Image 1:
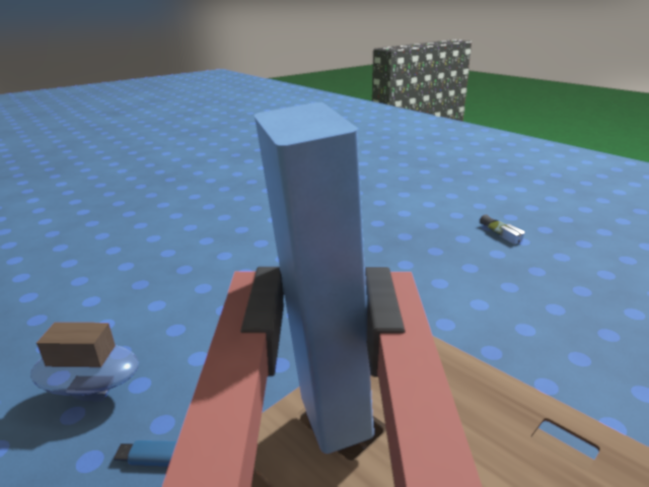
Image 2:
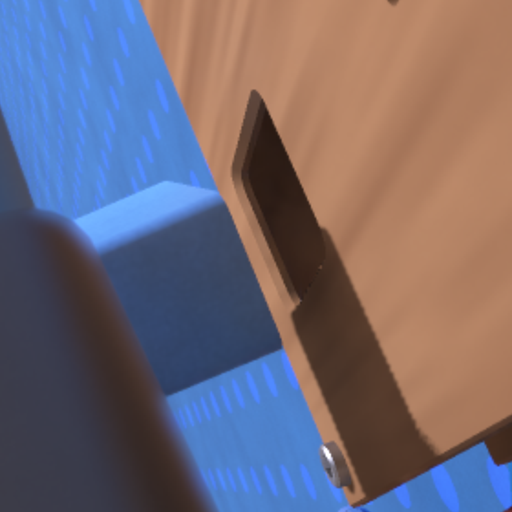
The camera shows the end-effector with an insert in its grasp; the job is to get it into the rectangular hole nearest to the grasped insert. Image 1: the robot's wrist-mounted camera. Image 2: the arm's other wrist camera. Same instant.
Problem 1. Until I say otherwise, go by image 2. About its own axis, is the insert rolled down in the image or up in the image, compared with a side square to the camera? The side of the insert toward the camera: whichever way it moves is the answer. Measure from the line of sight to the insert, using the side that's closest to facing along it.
Down
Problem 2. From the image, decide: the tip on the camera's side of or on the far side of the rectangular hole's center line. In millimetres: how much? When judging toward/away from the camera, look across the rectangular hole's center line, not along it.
Camera's side, 3 mm
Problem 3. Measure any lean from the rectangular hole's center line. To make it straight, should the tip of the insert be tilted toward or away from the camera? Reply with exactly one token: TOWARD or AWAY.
TOWARD
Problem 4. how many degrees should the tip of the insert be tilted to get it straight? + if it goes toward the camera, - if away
+2°
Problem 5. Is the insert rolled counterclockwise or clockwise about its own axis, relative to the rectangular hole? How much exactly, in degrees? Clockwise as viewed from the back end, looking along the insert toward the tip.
Clockwise, 26 degrees
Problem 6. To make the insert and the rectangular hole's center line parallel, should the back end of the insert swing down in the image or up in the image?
Up
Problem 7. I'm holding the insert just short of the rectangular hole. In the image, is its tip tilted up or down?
Up
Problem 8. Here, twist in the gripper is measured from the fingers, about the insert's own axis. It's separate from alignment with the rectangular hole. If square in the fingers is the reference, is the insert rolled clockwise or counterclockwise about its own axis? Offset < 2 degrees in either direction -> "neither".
Counterclockwise
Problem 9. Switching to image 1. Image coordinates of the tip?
[335, 413]
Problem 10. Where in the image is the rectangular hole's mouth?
[341, 421]
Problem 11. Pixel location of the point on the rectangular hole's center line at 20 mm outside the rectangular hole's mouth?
[340, 381]
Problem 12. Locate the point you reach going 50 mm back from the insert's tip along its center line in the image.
[323, 305]
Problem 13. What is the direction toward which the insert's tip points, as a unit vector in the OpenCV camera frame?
[0.09, 0.85, 0.52]
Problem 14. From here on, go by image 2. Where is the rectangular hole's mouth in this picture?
[273, 208]
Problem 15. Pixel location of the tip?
[218, 258]
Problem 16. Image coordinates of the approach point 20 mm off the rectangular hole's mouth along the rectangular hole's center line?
[113, 260]
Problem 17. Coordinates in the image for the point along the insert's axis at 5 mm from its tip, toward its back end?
[179, 275]
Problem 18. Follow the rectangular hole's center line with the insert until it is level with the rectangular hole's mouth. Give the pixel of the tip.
[288, 236]
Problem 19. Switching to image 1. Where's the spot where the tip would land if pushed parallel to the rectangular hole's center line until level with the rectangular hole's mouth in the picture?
[336, 430]
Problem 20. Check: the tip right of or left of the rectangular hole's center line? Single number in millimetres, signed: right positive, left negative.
-2
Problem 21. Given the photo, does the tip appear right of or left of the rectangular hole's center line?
Left
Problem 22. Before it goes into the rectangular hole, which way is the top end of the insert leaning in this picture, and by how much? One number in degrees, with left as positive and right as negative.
4°
